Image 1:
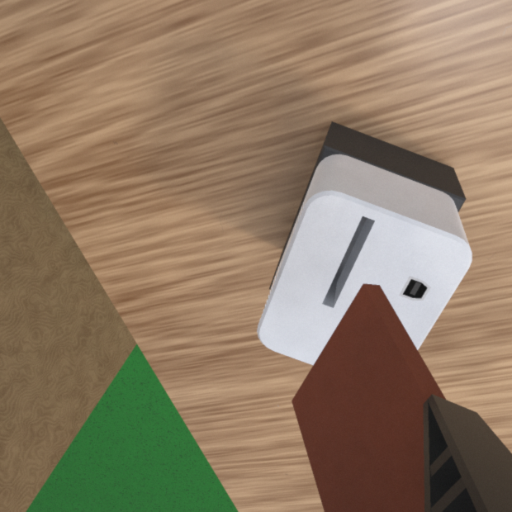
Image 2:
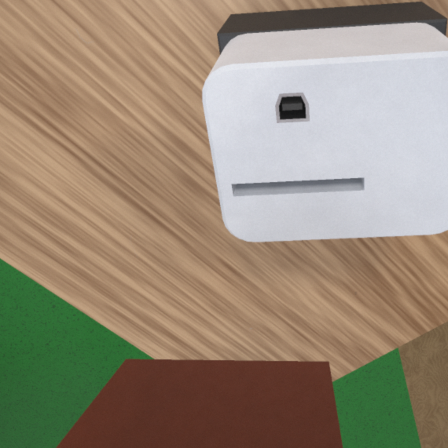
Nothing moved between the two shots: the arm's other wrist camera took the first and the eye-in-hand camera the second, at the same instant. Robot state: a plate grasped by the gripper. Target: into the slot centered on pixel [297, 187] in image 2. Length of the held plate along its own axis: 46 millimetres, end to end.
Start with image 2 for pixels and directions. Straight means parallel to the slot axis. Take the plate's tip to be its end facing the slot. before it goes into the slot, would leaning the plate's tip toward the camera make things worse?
no
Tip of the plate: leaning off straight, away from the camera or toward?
Away
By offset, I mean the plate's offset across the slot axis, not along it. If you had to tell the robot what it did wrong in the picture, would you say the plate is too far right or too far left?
I'd say it's too far left.
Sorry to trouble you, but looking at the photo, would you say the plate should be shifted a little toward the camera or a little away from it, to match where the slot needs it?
toward
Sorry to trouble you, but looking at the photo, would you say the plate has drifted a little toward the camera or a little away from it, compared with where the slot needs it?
away
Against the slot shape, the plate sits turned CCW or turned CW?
CW
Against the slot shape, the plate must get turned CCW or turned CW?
CCW
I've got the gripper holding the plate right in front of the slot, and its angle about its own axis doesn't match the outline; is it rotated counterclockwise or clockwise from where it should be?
It's rotated 4.0° clockwise from where it should be.
